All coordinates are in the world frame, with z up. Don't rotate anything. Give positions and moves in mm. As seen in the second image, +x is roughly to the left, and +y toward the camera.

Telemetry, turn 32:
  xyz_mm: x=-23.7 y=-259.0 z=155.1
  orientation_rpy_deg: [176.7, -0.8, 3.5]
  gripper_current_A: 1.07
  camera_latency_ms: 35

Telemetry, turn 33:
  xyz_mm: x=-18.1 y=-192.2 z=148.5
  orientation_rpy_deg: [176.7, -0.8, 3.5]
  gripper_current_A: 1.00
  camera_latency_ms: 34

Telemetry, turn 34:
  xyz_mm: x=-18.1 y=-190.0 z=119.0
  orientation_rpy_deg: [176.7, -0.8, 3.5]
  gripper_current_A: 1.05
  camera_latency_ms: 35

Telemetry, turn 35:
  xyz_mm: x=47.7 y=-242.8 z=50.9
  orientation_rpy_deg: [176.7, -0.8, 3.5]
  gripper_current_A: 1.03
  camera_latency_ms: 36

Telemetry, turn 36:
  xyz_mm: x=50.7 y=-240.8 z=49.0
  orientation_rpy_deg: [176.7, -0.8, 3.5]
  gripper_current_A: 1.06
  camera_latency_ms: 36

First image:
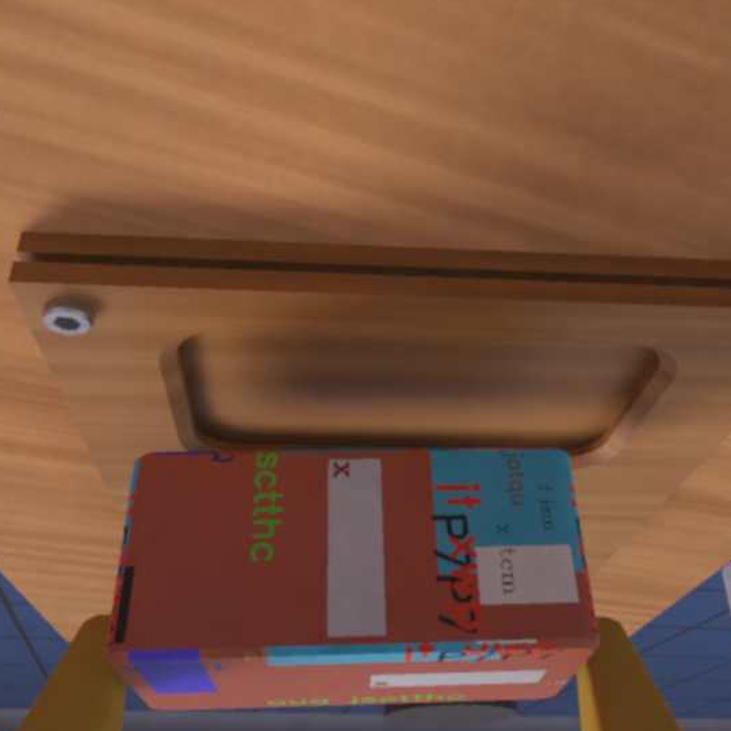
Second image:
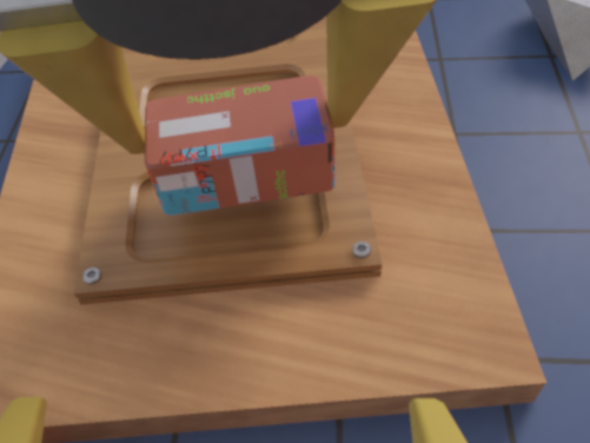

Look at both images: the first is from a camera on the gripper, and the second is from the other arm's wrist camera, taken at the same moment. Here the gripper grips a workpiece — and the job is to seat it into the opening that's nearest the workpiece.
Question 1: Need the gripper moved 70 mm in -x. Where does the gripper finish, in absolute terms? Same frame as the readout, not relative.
x=-19.3 y=-240.8 z=49.0
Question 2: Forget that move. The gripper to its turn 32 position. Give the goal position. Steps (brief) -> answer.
Now at x=50.7 y=-240.8 z=49.0
Move by x=-74.4 y=-18.2 z=106.1
x: 50.7 - 74.4 = -23.7
y: -240.8 - 18.2 = -259.0
z: 49.0 + 106.1 = 155.1
So: x=-23.7 y=-259.0 z=155.1
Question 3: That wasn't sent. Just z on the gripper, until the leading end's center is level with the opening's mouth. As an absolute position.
x=50.7 y=-240.8 z=39.4
